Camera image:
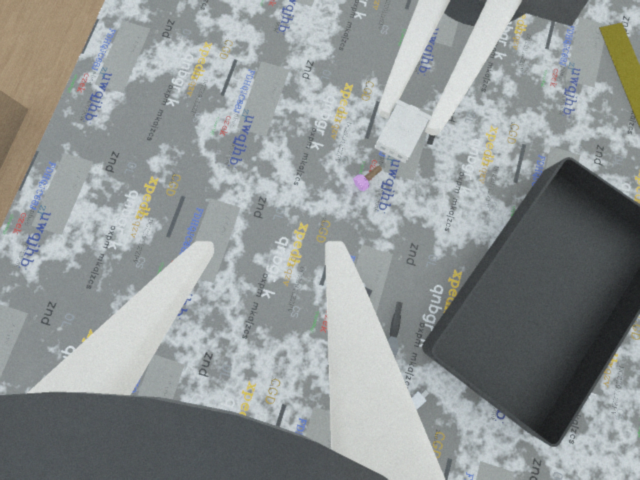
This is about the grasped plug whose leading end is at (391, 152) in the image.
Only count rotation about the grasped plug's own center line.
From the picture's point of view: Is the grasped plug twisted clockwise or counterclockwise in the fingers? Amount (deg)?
clockwise, 10°
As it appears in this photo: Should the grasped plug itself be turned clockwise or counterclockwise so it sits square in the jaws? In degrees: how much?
counterclockwise, 10°
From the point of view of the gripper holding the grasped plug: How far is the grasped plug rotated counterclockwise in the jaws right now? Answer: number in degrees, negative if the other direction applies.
10
